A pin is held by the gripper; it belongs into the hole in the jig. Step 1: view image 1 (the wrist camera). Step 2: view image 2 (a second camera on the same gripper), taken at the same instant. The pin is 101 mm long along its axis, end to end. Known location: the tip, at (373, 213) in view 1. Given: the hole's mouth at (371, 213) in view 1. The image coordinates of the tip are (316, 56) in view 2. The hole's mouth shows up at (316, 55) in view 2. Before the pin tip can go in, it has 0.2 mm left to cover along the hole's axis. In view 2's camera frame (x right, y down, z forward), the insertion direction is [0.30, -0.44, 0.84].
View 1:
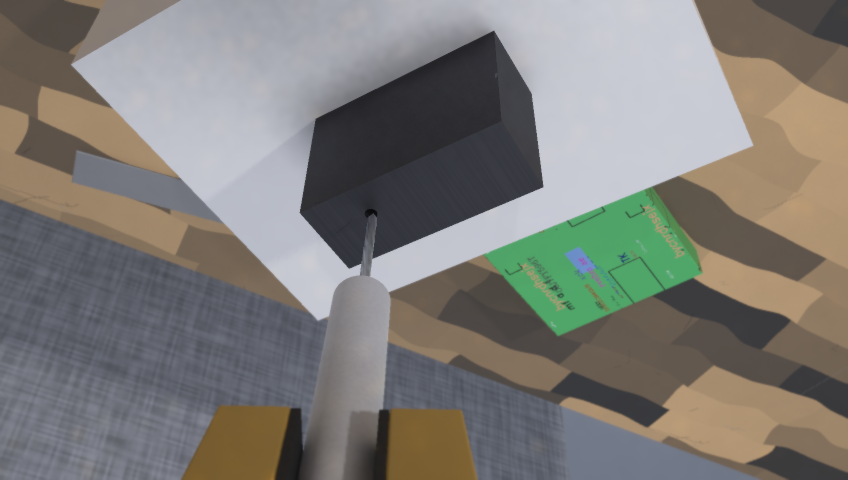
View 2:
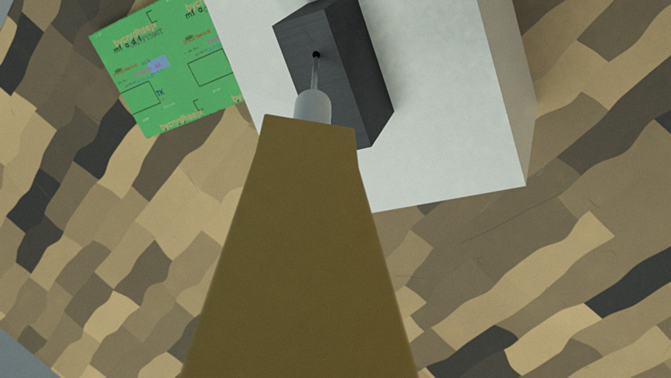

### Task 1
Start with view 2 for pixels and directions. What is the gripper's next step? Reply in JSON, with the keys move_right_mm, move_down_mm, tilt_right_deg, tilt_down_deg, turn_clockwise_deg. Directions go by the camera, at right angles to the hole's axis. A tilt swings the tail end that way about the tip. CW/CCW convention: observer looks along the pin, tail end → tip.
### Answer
{"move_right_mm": -0.1, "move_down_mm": -0.5, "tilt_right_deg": -17, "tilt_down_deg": -4, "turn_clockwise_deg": 0}
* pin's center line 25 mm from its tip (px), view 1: (366, 264)
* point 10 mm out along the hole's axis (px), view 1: (368, 244)
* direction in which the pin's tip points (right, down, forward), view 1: [0.00, -0.42, 0.91]
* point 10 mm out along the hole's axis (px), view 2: (306, 63)
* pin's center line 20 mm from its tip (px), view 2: (314, 79)
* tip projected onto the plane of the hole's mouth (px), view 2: (316, 56)
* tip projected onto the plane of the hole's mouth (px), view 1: (373, 213)

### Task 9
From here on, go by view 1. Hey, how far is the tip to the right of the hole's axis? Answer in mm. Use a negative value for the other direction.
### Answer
0.5
